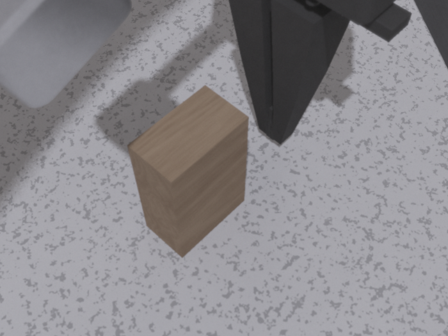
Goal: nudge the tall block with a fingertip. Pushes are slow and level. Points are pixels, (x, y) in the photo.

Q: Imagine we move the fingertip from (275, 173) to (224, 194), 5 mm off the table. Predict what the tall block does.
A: It slides along with almost no turn.
